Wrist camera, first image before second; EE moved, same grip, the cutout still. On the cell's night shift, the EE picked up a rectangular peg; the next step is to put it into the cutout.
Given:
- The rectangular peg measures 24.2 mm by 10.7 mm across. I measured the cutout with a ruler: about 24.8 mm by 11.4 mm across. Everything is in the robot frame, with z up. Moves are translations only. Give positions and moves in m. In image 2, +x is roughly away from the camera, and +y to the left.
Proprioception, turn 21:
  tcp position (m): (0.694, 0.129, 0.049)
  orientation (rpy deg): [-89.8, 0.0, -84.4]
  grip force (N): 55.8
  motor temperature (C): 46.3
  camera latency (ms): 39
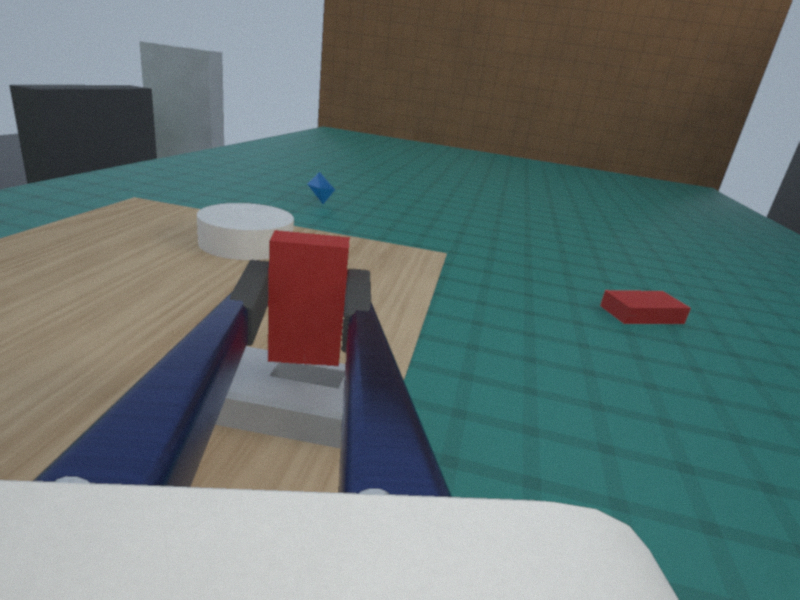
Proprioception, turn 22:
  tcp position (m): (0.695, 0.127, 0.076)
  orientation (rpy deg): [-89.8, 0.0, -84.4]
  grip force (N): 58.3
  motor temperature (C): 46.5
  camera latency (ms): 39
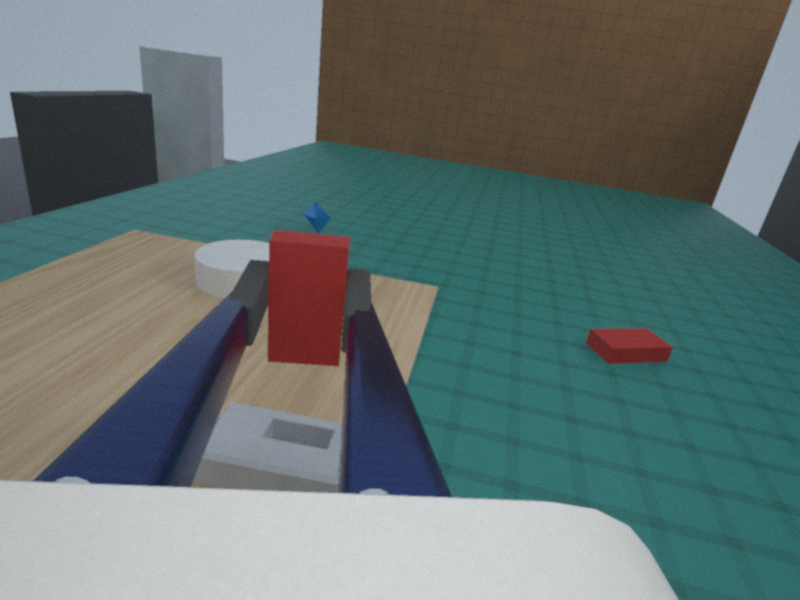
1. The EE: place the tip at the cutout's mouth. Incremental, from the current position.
(0.002, 0.001, -0.035)
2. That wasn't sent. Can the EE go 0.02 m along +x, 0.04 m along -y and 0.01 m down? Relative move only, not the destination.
(0.020, -0.040, -0.010)
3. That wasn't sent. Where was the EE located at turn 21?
(0.694, 0.129, 0.049)
